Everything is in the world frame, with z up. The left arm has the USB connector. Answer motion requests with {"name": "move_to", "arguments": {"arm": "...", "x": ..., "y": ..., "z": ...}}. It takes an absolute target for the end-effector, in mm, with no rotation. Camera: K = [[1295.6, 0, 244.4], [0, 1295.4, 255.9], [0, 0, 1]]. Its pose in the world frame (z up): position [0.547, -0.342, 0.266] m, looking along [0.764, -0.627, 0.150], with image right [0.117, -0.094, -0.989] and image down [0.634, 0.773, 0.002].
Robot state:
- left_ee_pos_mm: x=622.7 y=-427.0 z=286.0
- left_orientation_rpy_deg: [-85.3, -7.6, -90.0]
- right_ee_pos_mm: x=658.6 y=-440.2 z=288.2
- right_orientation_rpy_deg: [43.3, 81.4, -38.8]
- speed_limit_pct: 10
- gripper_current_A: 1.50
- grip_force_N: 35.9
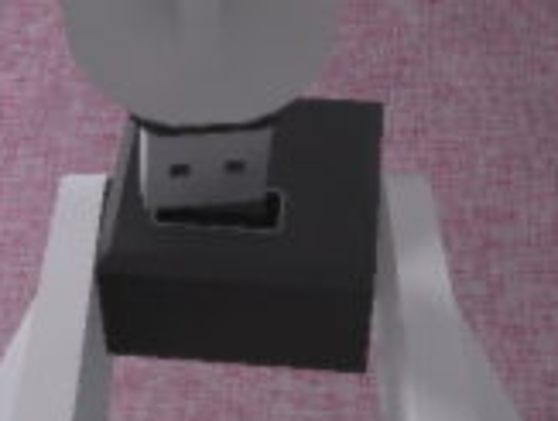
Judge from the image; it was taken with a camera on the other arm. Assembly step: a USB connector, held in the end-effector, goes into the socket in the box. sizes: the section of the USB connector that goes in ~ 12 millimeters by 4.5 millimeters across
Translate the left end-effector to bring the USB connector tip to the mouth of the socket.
{"name": "move_to", "arguments": {"arm": "left", "x": 625.5, "y": -426.9, "z": 284.7}}
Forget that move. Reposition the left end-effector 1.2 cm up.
{"name": "move_to", "arguments": {"arm": "left", "x": 622.7, "y": -427.0, "z": 298.0}}
